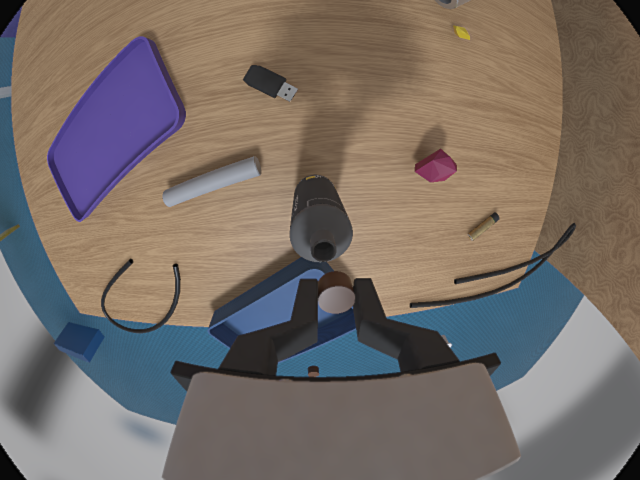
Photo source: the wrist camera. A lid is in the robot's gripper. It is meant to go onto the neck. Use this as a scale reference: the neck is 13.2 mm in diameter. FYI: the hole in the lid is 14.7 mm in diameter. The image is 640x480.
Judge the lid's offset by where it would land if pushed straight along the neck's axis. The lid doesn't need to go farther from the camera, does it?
No, it doesn't.

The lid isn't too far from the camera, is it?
Yes, it is.

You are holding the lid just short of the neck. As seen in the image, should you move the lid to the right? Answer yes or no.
No

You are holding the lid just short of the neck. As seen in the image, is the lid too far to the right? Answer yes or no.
Yes
